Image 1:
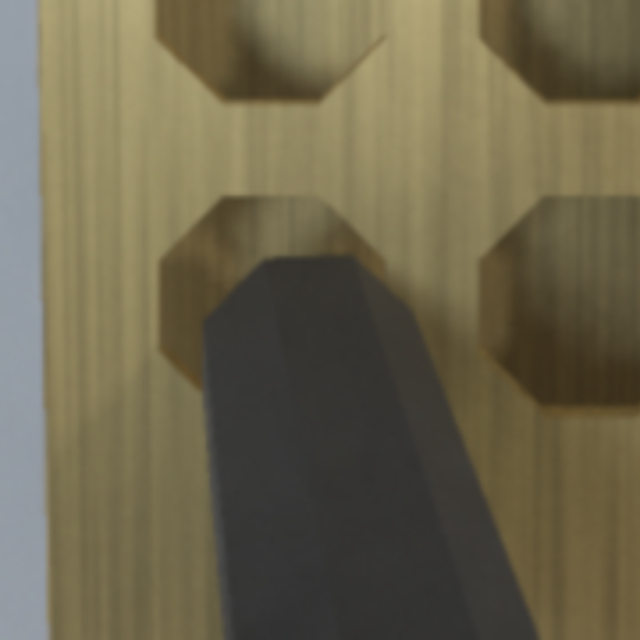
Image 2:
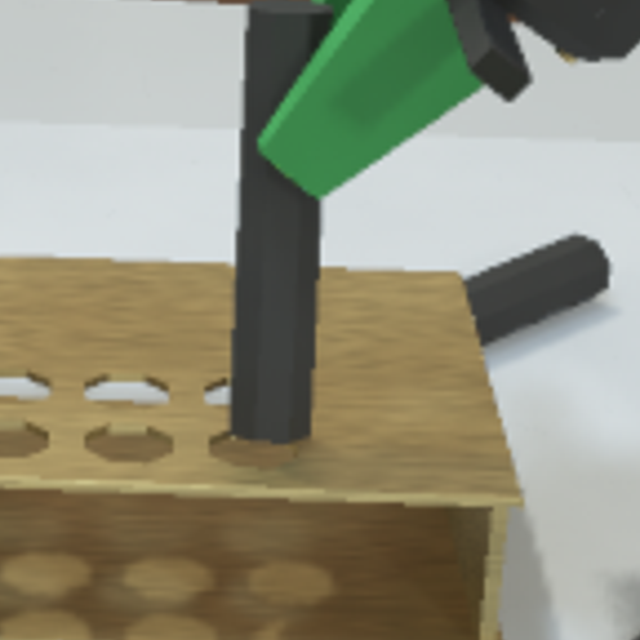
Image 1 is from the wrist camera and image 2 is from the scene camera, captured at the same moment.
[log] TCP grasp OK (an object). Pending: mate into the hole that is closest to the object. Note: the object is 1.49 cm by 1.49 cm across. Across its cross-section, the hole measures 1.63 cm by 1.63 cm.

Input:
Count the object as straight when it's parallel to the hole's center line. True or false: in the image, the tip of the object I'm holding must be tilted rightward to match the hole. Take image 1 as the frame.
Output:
True

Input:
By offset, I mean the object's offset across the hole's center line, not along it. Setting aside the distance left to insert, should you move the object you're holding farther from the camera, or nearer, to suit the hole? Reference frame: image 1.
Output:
Nearer

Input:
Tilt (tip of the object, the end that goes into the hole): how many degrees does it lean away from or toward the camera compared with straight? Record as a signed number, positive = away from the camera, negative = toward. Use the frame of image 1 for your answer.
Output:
2°

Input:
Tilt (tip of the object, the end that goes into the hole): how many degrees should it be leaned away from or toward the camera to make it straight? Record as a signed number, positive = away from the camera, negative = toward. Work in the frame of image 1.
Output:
-2°

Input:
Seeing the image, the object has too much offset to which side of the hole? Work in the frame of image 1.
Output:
The right
